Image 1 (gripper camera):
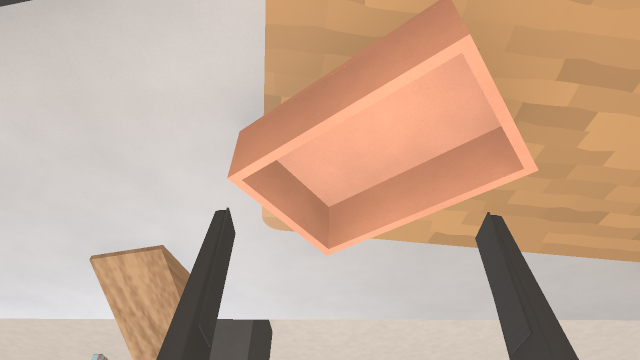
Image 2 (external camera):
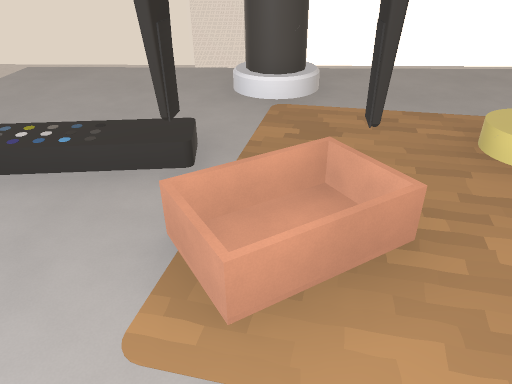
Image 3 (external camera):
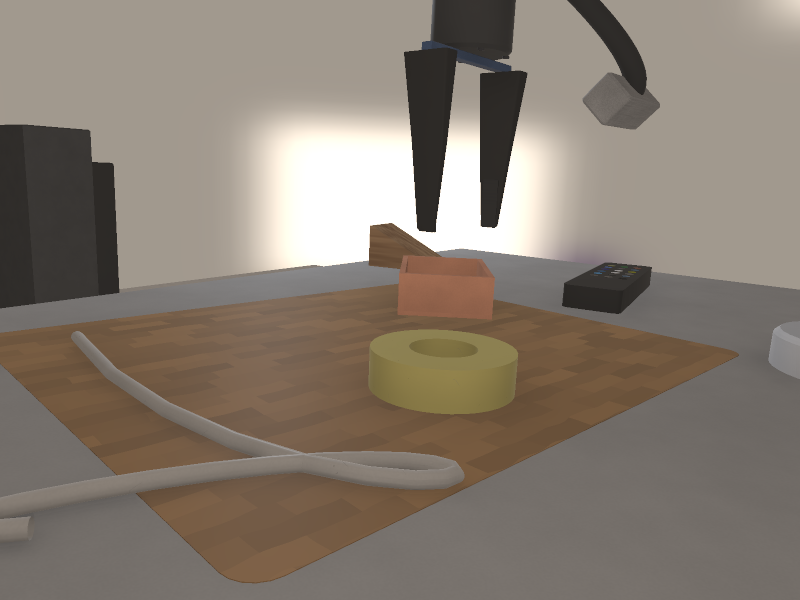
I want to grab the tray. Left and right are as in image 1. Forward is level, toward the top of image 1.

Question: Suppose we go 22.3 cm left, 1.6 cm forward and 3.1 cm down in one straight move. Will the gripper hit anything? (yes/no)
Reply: no
